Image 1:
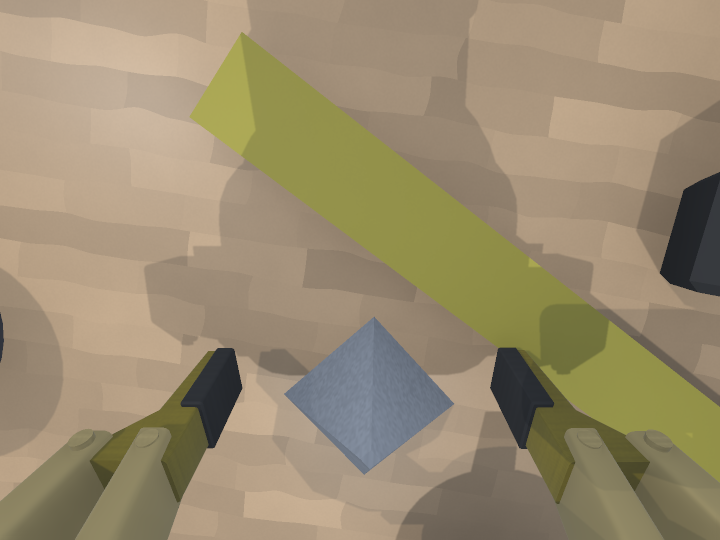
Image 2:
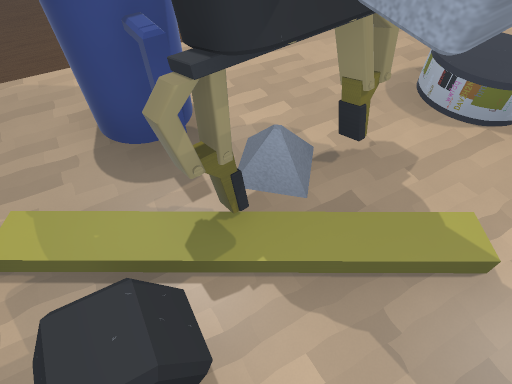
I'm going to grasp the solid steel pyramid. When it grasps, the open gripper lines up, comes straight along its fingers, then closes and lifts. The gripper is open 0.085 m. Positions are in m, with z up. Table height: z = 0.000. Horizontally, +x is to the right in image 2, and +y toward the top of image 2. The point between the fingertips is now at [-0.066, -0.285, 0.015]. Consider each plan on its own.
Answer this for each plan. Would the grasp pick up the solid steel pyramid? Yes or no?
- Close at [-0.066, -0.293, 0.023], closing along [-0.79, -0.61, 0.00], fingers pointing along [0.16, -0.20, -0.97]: No
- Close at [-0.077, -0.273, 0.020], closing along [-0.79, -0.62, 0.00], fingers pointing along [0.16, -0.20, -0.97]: No
